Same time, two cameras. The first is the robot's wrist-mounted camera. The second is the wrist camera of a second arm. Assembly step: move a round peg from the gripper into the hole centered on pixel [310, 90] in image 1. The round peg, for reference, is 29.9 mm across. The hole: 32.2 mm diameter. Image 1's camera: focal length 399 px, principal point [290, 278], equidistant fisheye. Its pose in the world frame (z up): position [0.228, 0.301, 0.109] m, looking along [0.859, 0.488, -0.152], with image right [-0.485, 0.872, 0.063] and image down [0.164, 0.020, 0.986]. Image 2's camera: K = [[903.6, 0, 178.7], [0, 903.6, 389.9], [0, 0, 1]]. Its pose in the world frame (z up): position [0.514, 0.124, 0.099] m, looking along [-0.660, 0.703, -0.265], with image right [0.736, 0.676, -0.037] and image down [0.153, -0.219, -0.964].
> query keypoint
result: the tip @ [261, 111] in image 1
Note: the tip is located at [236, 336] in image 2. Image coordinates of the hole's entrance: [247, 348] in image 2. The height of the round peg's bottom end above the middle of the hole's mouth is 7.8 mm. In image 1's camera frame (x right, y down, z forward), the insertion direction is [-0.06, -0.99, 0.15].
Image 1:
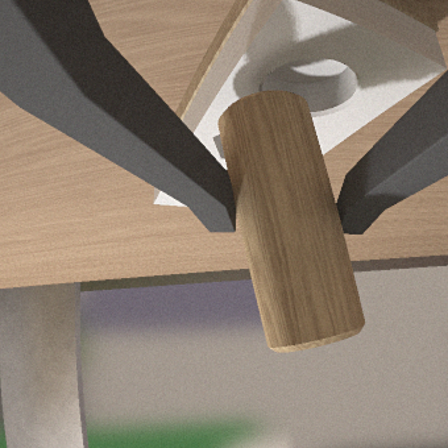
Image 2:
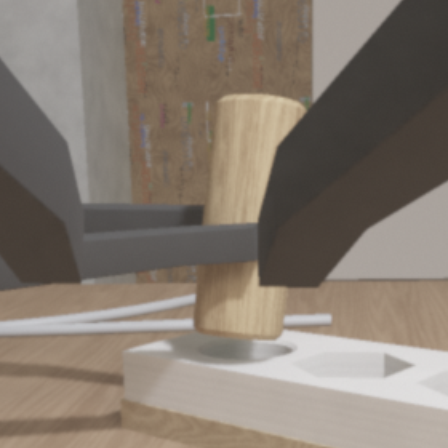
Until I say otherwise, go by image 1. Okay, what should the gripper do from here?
Swing the round peg's rear end 9.7° to the left and 6.0° nearer to the camera, pivoting on its tip. Shift the round peg 1.66 cm to the right and 0.12 cm further from the camera. Then guide it straight in.
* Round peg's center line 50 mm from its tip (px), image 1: [298, 259]
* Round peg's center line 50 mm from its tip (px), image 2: [253, 182]
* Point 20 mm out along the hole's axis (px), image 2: [246, 291]
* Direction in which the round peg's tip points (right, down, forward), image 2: [-0.10, 0.99, 0.12]
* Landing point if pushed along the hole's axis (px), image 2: [237, 359]
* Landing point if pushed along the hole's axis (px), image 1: [261, 92]

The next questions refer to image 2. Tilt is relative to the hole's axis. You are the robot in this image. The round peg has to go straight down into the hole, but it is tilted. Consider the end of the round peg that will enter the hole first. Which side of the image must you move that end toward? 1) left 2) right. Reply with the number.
2

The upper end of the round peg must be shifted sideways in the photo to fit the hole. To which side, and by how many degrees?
Left, 7.2°
